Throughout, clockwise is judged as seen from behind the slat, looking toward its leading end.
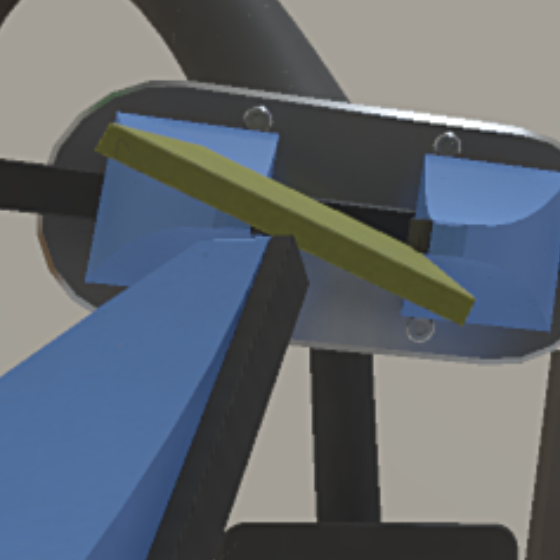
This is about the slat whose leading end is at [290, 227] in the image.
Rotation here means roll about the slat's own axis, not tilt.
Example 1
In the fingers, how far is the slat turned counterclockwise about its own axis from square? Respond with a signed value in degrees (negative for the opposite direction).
19
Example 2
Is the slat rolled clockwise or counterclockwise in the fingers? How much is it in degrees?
Counterclockwise, 19 degrees
